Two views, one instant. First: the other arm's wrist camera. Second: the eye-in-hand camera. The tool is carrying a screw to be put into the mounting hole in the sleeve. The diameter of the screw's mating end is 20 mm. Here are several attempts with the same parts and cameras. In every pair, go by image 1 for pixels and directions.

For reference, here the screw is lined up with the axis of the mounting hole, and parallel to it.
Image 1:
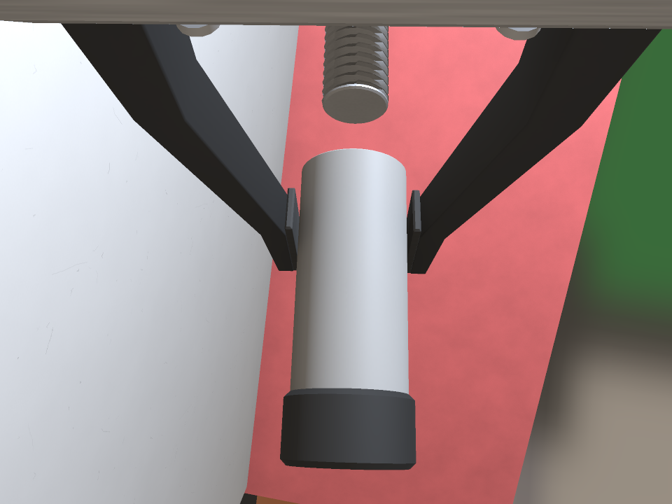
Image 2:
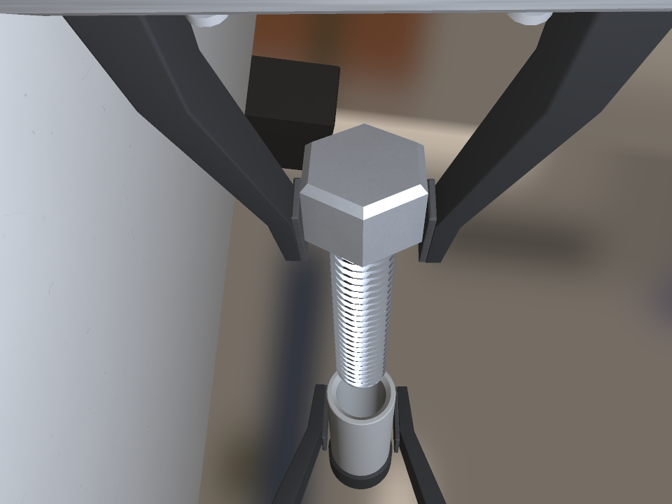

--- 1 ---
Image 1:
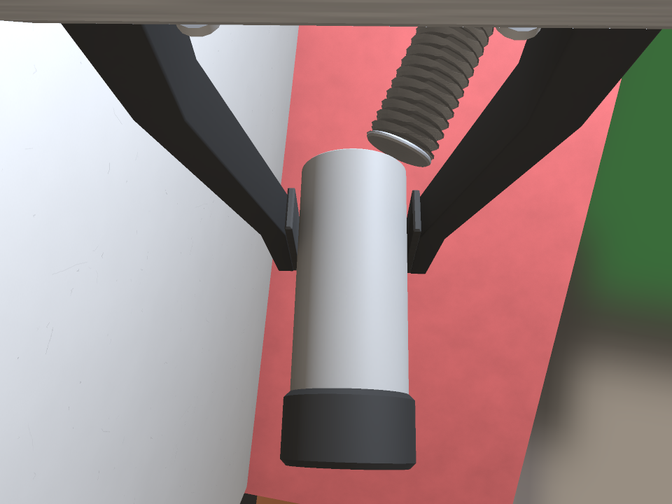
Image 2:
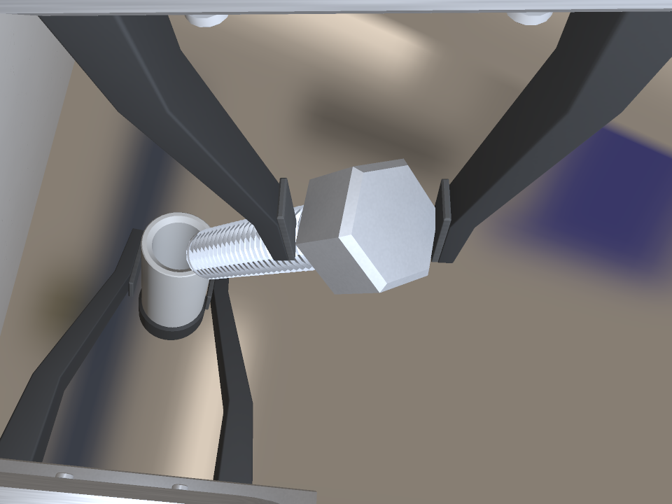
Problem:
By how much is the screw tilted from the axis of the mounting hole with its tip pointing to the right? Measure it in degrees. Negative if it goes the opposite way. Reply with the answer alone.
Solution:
-25
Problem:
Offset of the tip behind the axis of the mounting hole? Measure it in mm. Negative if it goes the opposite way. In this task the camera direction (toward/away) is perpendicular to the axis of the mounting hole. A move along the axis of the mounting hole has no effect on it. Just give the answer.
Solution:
-4.1
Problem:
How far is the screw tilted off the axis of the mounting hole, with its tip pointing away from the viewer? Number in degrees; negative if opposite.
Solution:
+15
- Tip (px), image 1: (397, 151)
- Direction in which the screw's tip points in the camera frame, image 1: [-0.43, 0.90, -0.03]
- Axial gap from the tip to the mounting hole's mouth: 4.5 mm

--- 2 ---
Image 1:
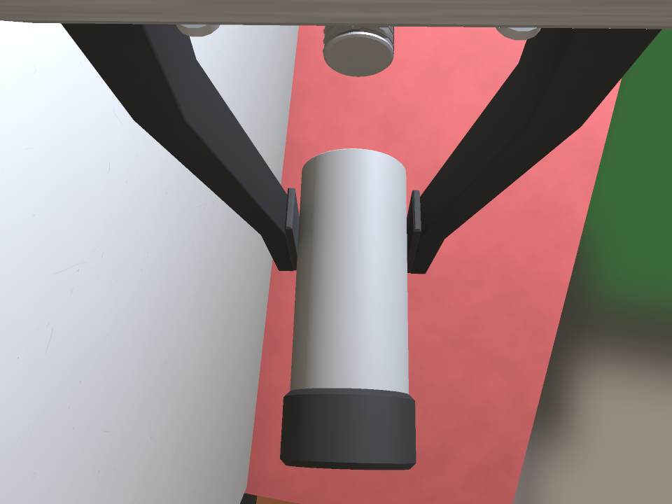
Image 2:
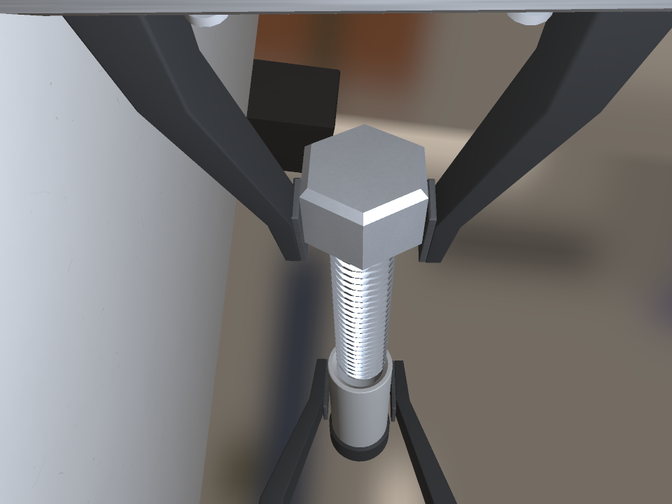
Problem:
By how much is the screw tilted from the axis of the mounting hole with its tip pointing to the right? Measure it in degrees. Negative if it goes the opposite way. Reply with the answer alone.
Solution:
0
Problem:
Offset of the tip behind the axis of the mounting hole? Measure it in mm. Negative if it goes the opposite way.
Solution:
-13.6
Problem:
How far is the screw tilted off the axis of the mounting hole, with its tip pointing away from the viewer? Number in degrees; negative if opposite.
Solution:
+3
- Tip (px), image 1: (358, 58)
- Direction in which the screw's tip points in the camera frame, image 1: [-0.03, 0.96, -0.27]
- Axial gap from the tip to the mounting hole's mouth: 28.2 mm

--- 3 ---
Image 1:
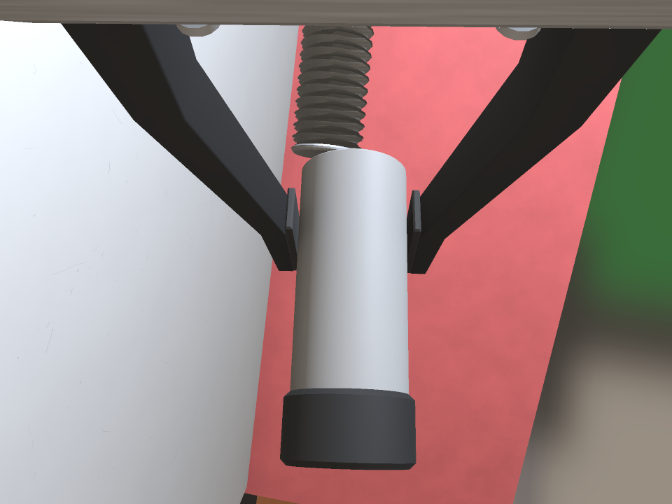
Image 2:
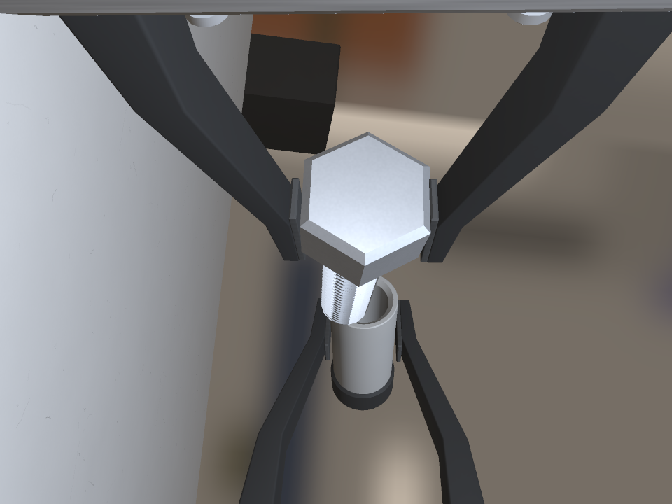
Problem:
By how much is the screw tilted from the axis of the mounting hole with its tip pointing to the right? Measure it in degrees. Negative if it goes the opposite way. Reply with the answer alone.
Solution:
-4
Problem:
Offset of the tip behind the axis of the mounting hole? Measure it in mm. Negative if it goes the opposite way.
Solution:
-3.8
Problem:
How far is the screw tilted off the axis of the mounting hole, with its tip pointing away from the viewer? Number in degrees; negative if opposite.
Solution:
+20
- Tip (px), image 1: (326, 155)
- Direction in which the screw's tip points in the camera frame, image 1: [-0.10, 1.00, 0.02]
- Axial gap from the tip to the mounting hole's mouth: 3.3 mm
